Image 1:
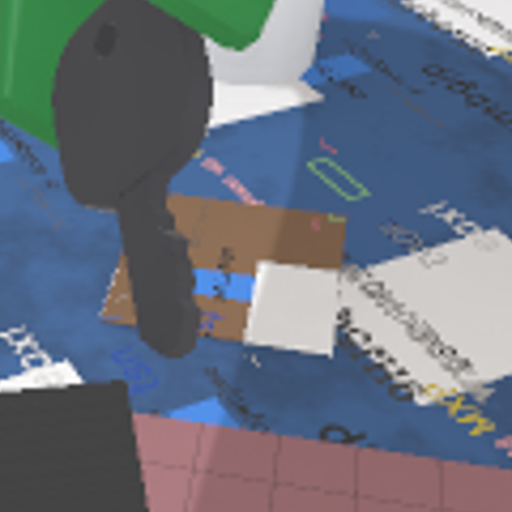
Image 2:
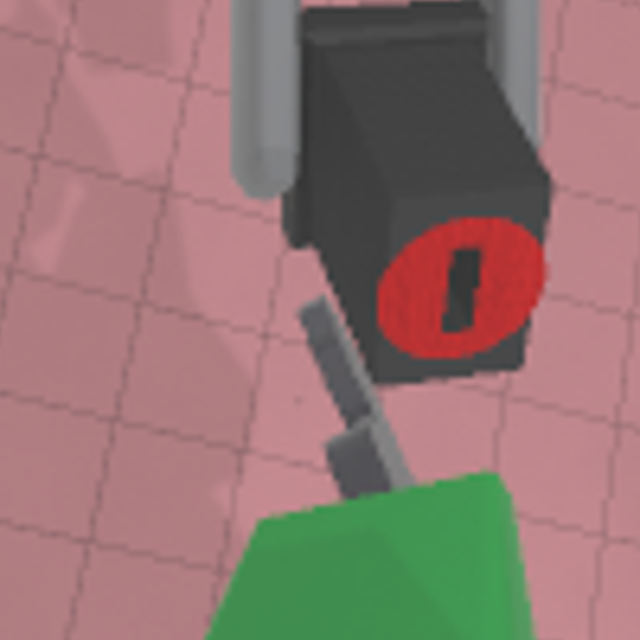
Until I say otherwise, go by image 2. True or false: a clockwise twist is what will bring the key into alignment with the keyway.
True

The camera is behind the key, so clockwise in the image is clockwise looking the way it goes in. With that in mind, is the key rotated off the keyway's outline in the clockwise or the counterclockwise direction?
It's rotated off in the counterclockwise direction.

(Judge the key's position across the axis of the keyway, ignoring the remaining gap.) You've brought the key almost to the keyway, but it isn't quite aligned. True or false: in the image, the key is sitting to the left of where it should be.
True

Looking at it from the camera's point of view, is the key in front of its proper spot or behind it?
front

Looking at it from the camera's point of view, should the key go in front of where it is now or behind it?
behind

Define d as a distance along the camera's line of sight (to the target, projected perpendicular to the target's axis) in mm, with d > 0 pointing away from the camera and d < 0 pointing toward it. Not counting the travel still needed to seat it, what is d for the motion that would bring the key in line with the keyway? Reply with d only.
8.2
